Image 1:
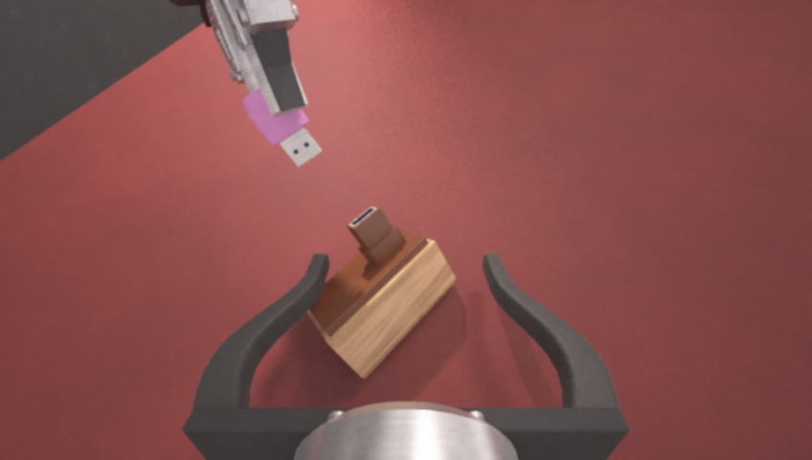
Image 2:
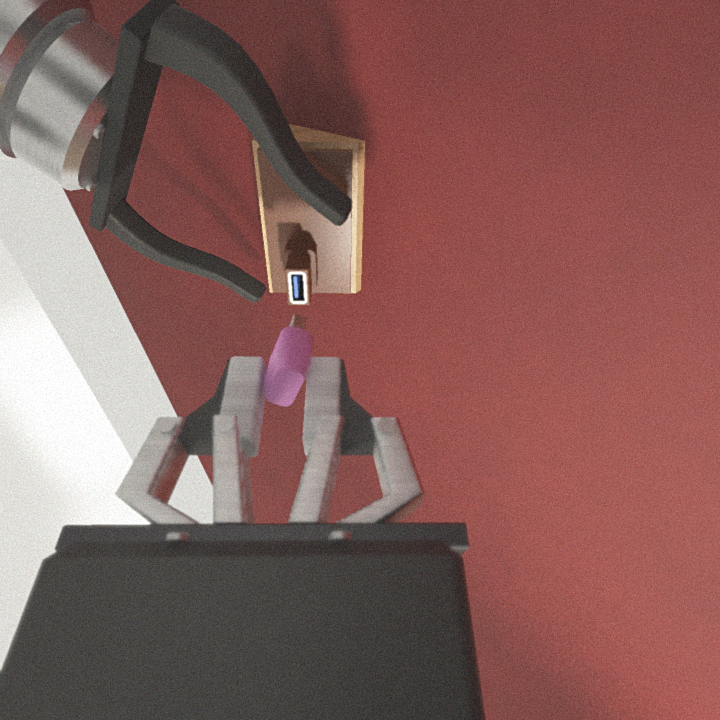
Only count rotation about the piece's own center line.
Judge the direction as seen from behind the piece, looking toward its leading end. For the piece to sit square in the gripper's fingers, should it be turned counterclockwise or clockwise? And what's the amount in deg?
counterclockwise, 23.5 degrees
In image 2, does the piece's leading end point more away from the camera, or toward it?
away
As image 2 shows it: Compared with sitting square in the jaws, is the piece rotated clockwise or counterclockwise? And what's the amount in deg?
clockwise, 23.5 degrees
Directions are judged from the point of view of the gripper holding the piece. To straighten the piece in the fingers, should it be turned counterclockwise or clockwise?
counterclockwise
